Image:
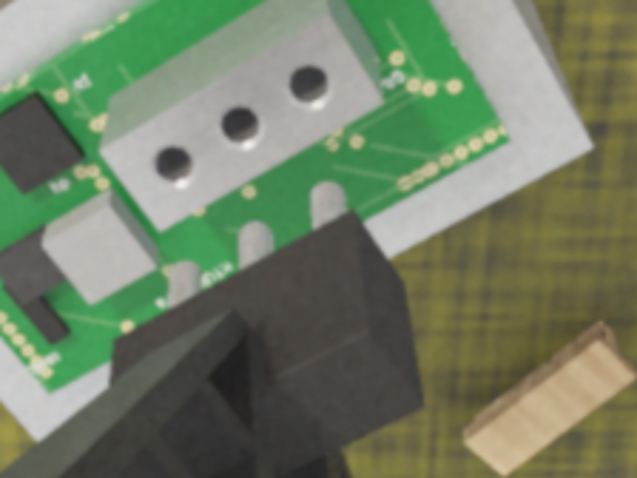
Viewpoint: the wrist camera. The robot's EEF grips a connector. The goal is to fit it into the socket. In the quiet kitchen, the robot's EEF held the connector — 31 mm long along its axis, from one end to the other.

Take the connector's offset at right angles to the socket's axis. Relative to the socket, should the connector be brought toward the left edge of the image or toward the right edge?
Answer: It should be brought toward the left edge.

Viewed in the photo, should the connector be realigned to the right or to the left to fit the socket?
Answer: Left

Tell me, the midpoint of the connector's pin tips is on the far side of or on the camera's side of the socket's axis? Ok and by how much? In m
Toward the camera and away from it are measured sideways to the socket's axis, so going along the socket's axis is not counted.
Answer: 0.0061 m to the far side

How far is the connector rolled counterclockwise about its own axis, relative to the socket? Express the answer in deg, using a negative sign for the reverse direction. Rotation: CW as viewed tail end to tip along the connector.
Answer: 0

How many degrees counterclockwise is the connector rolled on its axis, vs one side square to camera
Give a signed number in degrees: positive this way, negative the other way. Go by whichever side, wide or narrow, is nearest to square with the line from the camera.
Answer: 31
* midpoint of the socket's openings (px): (240, 127)
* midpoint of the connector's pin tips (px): (255, 236)
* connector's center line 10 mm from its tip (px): (256, 293)
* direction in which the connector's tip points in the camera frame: [0.00, -0.61, 0.79]
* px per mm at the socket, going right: 10.1
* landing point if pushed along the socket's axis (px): (255, 182)
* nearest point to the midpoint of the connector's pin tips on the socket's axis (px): (239, 178)
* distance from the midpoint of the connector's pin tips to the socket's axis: 0.0063 m
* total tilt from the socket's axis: 3°
